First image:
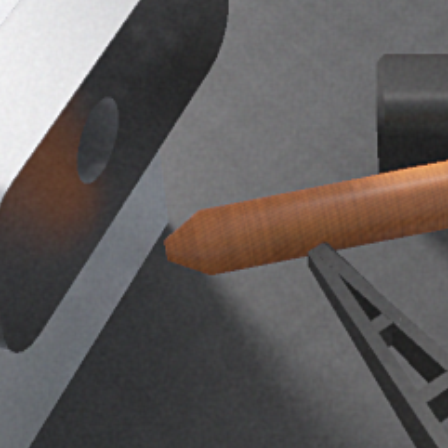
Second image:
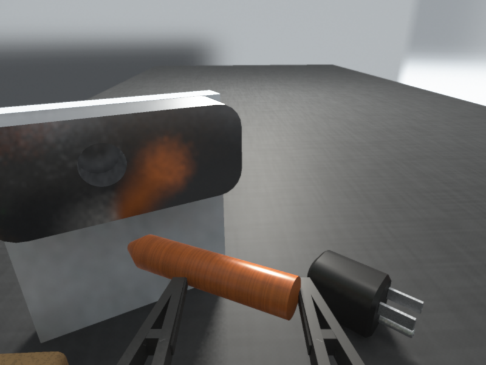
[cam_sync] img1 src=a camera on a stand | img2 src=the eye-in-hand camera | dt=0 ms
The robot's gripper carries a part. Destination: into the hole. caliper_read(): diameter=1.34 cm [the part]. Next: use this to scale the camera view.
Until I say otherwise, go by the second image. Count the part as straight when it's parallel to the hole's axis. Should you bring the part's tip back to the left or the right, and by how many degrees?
The right, 34°
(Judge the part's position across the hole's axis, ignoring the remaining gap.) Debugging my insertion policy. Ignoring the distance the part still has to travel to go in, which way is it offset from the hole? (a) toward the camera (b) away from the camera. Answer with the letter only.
b
